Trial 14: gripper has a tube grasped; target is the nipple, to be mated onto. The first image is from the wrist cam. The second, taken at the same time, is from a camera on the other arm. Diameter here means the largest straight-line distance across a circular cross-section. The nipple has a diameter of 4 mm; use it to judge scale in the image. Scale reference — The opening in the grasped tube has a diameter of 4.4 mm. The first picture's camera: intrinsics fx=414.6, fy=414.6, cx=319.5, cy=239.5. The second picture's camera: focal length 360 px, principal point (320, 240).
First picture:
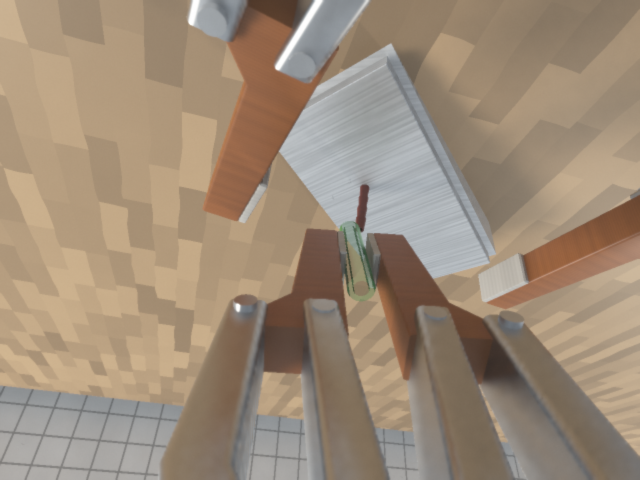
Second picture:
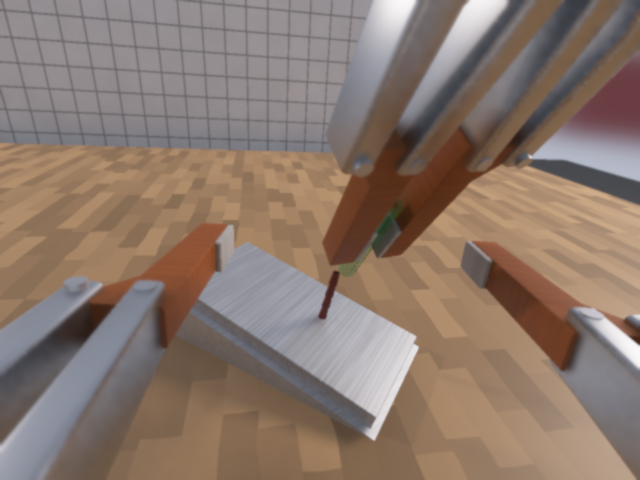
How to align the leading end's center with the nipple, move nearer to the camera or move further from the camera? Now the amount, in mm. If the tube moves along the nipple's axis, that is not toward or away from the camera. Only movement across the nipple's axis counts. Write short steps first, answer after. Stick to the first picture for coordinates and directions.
The first picture: leading end at (349, 230), nipple at (359, 229)
The second picture: leading end at (346, 269), nipple at (336, 272)
Let g be the gap along the axis, d the offset away from the first picture's camera, and s the offset to the right in the first picture
s ≈ -3.7 mm
In the first picture it looks 0.7 mm out along the axis: 0.67 g + 0.74 d + 0.01 s = 0.7
In the second picture it looks 3.6 mm across the axis (right is positive): -0.6 d - 0.8 s = 3.6
Solving: g = 2.3 mm, d = -1.1 mm
Answer: further, 1.1 mm

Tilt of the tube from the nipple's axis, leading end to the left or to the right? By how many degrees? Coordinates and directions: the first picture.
left, 7°

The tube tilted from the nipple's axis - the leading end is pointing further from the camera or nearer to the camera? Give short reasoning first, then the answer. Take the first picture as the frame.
If it were straight, the tube would be seen about 43° from end-on
It's seen about 19° from end-on
Its tail end leans 43 - 19 = 24° nearer to the camera, so its leading end points further from the camera
Answer: further
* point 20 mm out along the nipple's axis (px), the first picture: (355, 269)
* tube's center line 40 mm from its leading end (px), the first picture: (359, 277)
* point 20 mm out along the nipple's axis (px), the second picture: (349, 233)
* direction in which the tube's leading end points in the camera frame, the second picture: [-0.27, 0.53, 0.80]
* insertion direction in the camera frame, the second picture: [-0.23, 0.84, 0.49]
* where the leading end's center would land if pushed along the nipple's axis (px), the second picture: (344, 273)
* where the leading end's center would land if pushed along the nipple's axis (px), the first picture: (350, 226)

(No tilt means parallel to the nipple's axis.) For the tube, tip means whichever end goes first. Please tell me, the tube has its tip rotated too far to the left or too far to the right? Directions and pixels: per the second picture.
Too far to the left.

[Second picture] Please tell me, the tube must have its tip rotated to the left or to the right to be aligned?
To the right.

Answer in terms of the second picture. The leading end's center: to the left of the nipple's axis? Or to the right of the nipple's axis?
right

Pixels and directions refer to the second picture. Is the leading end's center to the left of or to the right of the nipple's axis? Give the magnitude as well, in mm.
right, 3.6 mm
